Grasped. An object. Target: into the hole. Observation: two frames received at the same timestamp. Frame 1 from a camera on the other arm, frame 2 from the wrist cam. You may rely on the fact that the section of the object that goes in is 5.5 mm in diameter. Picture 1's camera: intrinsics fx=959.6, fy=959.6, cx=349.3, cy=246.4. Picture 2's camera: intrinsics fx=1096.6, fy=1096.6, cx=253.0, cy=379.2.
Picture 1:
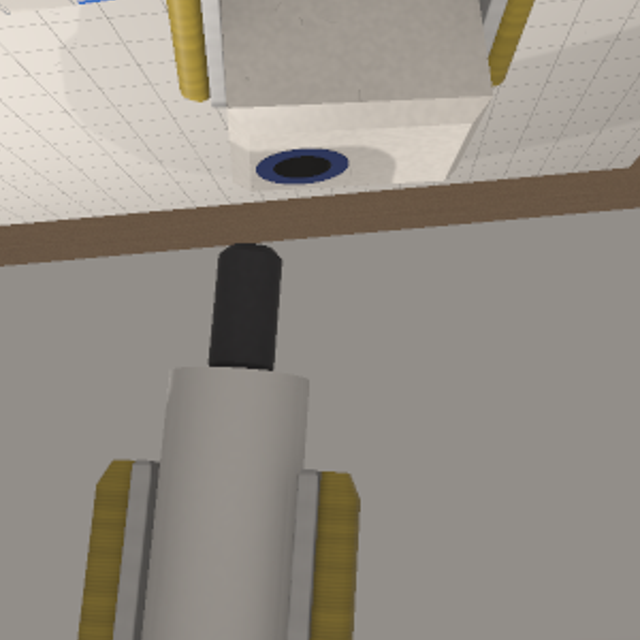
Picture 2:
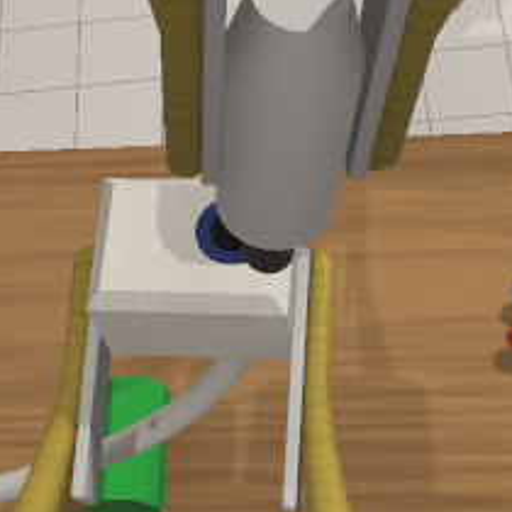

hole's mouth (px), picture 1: [302, 167]
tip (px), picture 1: [251, 248]
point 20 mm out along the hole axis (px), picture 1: [319, 367]
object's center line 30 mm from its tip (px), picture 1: [219, 620]
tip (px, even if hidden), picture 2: [267, 254]
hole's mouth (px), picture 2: [233, 230]
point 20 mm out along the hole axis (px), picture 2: [210, 136]
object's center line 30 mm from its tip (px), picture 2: [291, 70]
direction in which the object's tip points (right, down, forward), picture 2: [-0.05, 0.39, 0.92]
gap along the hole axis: 10.8 mm
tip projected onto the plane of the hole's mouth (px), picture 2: [275, 297]
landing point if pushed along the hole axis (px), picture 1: [243, 133]

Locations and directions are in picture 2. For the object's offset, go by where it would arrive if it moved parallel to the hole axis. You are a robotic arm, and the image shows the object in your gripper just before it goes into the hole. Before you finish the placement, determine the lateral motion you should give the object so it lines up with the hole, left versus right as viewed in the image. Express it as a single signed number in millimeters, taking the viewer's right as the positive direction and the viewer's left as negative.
-3.1 mm

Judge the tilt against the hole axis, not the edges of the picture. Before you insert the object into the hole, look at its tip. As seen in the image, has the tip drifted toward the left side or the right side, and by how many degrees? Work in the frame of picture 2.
The left side, 9 degrees

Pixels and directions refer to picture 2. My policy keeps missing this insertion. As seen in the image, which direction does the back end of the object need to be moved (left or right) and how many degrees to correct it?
Left, 9 degrees

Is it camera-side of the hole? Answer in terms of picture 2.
Yes.

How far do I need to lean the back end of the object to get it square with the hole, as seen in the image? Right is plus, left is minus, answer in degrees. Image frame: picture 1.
9°
